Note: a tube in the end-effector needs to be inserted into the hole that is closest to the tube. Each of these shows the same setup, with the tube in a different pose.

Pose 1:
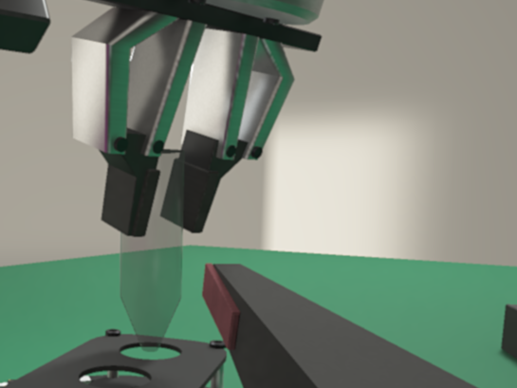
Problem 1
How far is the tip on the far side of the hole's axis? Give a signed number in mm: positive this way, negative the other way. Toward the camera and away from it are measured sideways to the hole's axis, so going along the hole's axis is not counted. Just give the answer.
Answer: 0
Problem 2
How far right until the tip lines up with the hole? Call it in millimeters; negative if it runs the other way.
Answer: 0
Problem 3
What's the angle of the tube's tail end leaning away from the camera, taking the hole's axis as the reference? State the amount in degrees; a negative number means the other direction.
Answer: 0.1
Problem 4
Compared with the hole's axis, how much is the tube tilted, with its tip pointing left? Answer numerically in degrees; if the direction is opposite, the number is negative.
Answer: 0.1
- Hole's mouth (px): (150, 350)
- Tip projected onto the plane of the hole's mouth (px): (150, 350)

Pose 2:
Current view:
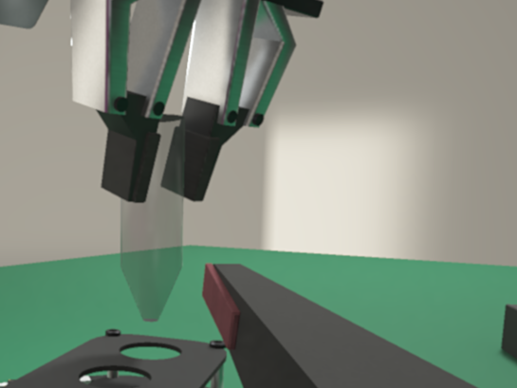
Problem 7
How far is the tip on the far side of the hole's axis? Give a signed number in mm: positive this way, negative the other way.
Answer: 0
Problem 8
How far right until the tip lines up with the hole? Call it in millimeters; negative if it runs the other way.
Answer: 0
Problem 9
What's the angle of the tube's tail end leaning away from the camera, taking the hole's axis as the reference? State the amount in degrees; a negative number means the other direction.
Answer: 0.0
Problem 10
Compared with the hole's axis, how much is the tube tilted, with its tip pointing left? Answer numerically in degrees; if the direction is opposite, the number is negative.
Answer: 0.0
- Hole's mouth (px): (150, 350)
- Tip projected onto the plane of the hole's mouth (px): (150, 350)
